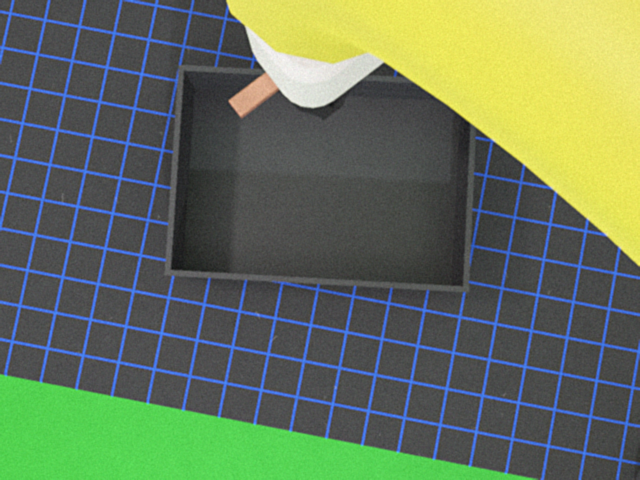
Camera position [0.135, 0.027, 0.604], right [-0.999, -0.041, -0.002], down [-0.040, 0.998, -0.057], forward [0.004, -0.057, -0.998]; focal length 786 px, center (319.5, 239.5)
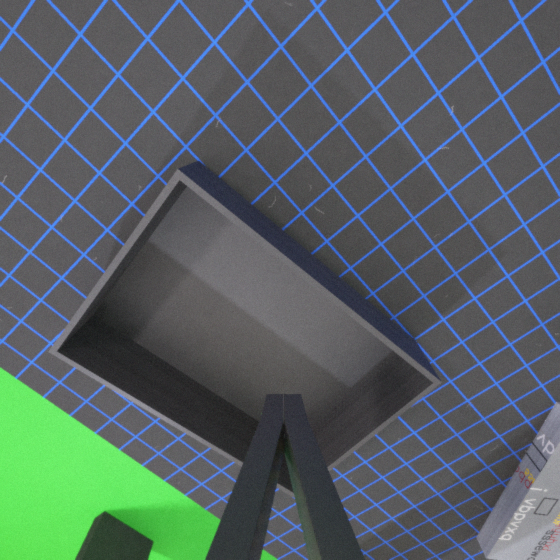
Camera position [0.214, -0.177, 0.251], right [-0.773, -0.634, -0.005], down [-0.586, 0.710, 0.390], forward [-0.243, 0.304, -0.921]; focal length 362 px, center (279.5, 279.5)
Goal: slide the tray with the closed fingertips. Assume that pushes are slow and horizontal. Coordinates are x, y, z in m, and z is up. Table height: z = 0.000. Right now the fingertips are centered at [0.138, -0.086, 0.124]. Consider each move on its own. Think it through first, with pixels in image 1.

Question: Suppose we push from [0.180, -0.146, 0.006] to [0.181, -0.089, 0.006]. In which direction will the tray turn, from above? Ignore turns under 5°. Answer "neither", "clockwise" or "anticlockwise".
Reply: Center of mass: [322, 184]
Path: [272, 59] to [268, 132]
Looking along the push, its line passes 0.044 m right of the center of mass.
Pushing on the right turns it counterclockwise.
Answer: anticlockwise

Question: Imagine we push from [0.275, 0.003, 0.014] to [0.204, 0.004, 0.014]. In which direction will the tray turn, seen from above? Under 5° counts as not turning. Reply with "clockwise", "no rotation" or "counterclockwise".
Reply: Center of mass: [322, 184]
Path: [137, 245] to [230, 250]
Looking along the push, its line passes 0.054 m right of the center of mass.
Pushing on the right turns it counterclockwise.
Answer: counterclockwise

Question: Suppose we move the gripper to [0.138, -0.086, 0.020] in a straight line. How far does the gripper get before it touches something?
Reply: Path of the gripper's tip: [323, 101] to [323, 134]
Height above the table: 0.124 m to 0.020 m
Nothing is in the way.
Answer: All the way

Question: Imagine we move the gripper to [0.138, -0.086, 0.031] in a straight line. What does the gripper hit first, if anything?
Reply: Path of the gripper's tip: [323, 101] to [323, 131]
Height above the table: 0.124 m to 0.031 m
Nothing is in the way.
Answer: Nothing

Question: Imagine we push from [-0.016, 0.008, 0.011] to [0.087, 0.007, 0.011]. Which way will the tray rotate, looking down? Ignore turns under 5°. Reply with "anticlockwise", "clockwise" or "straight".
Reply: Center of mass: [322, 184]
Path: [523, 268] to [385, 261]
Looking along the push, its line passes 0.055 m left of the center of mass.
Pushing on the left turns it clockwise.
Answer: clockwise
